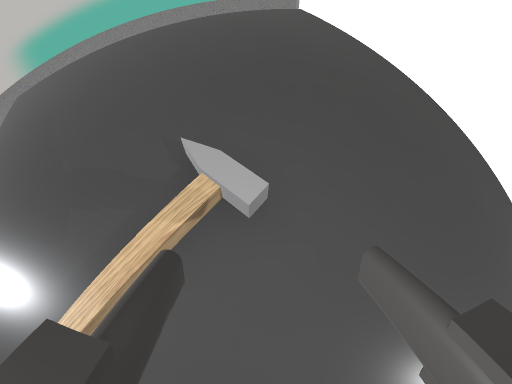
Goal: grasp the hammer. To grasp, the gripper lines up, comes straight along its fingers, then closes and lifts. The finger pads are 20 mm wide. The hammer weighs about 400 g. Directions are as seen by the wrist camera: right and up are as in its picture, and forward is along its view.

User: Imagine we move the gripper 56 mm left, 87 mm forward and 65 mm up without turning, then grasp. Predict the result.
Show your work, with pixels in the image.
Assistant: Open fingertips: (153, 155) and (244, 152)
Their height above the table: 36 mm
Way in: clear.
Between the pads: nothing. They close 6 mm short of it.
Answer: The fingers miss it, and close on air.

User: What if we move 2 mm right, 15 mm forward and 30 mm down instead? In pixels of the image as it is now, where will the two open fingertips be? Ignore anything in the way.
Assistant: (201, 313) and (346, 308)

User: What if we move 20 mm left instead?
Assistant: (142, 267) and (318, 271)

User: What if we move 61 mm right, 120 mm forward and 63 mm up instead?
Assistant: (288, 160) and (362, 163)

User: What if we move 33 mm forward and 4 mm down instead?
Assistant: (201, 259) and (335, 256)

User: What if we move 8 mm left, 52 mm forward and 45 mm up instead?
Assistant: (194, 174) and (315, 175)

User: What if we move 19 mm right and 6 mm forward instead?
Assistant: (228, 269) and (387, 259)

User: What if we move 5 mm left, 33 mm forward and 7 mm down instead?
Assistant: (193, 263) and (327, 261)
